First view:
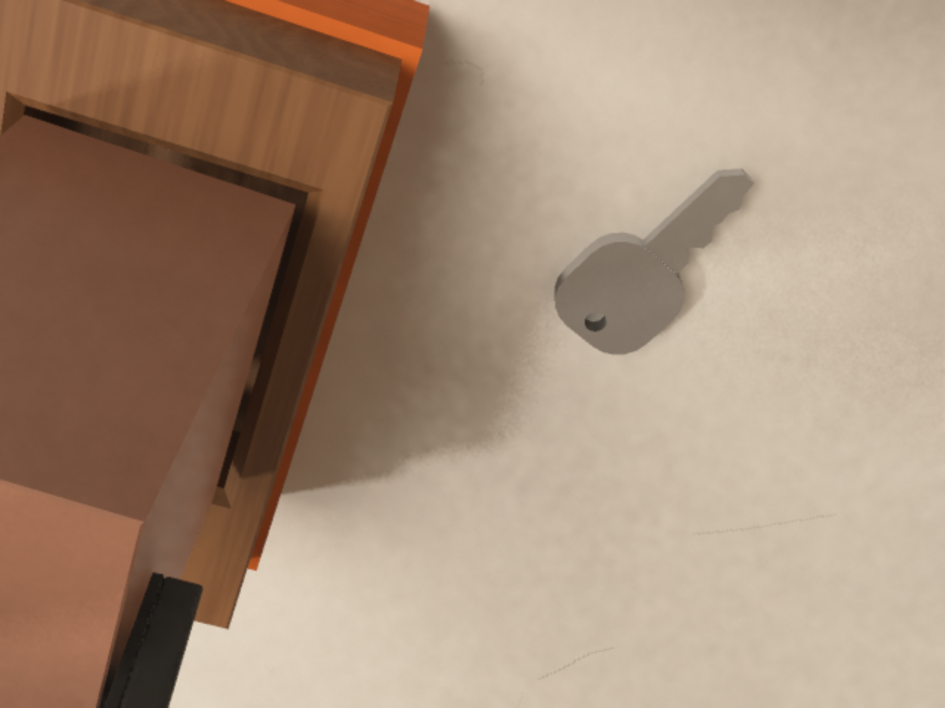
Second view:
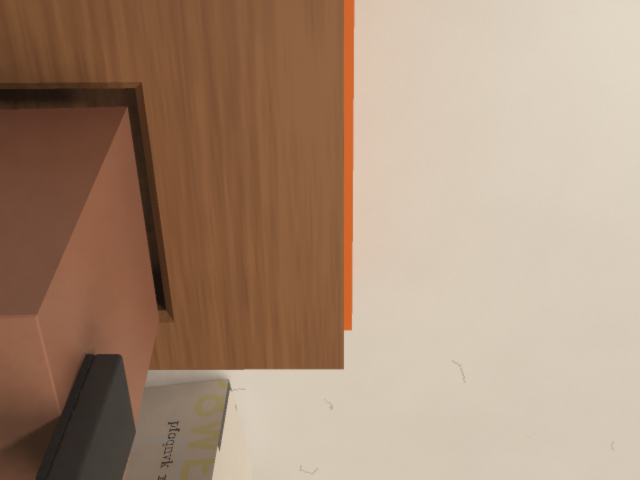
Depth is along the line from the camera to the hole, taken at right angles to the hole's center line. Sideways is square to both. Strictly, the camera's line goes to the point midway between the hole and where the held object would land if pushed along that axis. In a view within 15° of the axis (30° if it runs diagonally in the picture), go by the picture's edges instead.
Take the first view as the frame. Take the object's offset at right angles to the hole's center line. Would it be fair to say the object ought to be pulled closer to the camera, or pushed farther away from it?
pushed
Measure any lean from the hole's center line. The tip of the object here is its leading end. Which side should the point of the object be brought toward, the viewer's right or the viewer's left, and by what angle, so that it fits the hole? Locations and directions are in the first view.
The viewer's left, 3°
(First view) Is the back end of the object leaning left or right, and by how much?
Left, 3°
